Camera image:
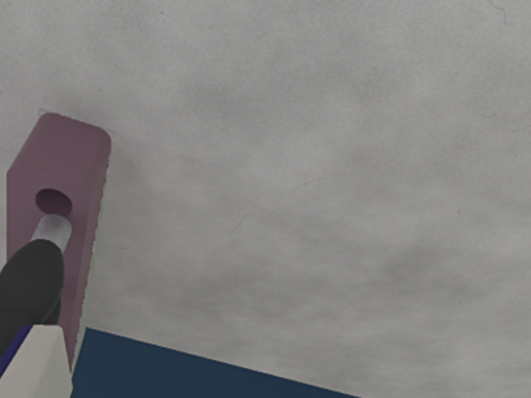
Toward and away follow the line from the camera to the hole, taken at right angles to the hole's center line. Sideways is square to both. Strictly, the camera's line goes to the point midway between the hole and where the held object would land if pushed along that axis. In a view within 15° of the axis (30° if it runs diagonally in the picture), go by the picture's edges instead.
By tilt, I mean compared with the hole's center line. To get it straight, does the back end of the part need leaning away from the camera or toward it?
Away from the camera

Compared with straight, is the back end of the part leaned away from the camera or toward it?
Toward the camera

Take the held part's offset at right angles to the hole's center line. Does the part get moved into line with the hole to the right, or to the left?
left

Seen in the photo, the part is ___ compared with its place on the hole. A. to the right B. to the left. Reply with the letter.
A

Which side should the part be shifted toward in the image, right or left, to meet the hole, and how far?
Left, 3.4 mm

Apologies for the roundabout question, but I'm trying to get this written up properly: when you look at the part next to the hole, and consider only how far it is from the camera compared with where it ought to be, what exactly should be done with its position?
Move it closer to the camera

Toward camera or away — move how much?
5.8 mm toward the camera.

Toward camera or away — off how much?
5.8 mm away from the camera.
